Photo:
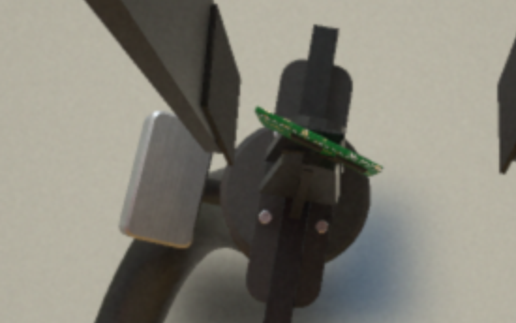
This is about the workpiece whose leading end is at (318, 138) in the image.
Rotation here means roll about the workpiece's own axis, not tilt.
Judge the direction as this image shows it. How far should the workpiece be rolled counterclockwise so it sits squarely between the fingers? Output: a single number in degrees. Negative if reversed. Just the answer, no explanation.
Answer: 16
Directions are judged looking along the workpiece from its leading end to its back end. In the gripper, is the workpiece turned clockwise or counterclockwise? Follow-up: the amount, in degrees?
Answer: clockwise, 16 degrees
